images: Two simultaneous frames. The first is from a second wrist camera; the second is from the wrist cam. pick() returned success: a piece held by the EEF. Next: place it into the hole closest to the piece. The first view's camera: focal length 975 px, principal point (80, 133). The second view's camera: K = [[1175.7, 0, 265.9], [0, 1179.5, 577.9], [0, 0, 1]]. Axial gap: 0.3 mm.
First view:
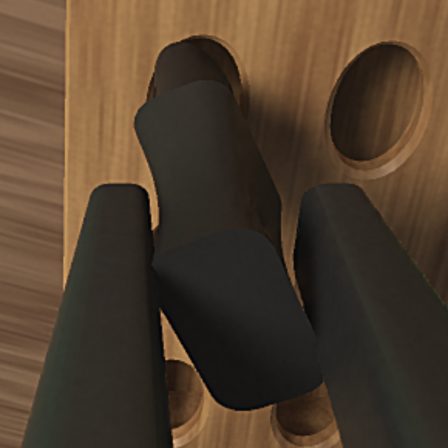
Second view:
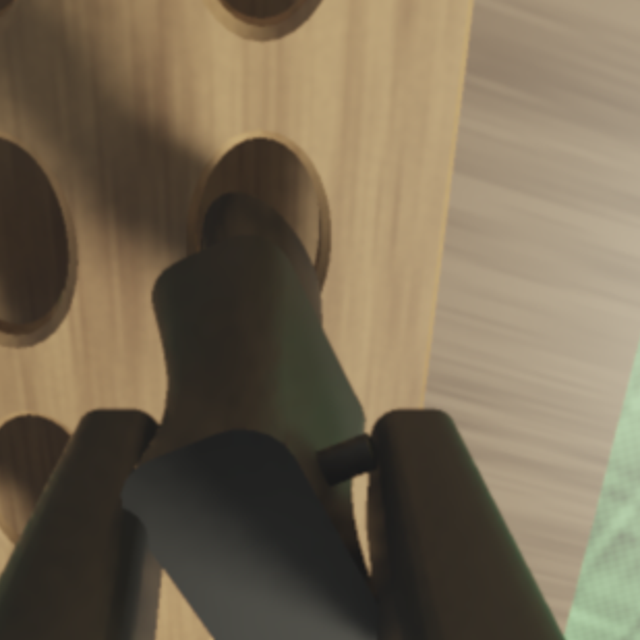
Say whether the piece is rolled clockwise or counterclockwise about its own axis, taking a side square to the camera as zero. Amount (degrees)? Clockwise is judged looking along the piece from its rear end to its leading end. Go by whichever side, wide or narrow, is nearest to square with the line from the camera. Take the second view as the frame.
26 degrees counterclockwise
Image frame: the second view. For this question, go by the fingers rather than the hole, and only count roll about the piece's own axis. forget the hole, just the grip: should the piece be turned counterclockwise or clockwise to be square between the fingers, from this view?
clockwise
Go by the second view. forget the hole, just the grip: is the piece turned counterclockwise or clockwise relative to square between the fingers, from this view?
counterclockwise
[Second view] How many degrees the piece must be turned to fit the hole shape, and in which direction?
26° clockwise
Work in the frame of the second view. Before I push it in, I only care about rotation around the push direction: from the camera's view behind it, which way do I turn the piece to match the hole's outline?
Clockwise
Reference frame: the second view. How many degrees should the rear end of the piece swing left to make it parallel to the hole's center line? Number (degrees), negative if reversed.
-2
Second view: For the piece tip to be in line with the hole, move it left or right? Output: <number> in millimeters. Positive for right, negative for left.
-0.2
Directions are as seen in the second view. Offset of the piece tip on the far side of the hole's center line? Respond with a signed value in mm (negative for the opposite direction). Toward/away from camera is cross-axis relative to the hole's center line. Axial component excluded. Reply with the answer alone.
1.8
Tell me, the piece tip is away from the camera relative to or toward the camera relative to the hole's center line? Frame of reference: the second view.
Away
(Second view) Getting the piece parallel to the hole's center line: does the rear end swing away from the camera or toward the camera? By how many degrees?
0 degrees
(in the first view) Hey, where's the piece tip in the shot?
(195, 94)
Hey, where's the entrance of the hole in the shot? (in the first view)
(197, 107)
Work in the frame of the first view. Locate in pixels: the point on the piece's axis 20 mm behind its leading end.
(219, 213)
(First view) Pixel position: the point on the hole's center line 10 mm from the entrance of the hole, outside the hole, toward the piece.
(203, 163)
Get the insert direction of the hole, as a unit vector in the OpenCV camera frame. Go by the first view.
[0.04, -0.55, 0.84]
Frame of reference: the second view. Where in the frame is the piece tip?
(263, 270)
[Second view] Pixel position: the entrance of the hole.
(259, 245)
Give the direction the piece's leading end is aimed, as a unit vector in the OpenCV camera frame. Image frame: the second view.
[0.00, -0.67, 0.74]
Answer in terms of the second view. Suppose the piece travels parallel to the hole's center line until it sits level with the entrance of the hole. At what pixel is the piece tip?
(263, 268)
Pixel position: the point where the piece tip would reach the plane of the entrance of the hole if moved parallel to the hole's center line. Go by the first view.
(195, 92)
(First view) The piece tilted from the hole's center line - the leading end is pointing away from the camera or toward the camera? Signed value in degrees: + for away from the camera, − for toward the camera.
0
